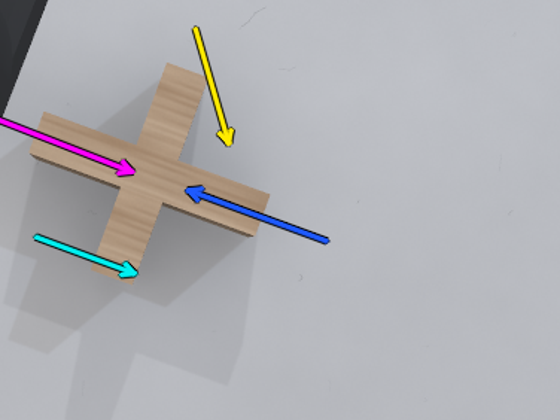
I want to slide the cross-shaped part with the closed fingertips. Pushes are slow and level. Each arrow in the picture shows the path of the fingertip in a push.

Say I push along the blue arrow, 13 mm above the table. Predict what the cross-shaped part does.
It slides along with almost no turn.
